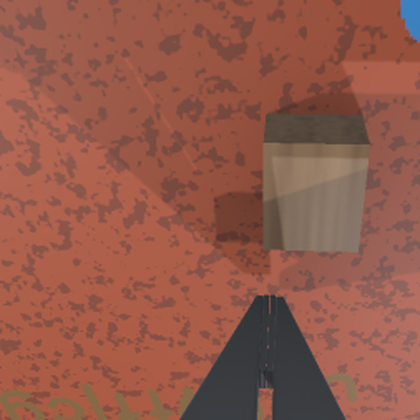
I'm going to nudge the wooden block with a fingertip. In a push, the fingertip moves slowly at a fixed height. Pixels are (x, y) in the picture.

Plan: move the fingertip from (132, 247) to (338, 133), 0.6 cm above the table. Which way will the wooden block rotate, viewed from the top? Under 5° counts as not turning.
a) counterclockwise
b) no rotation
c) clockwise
c
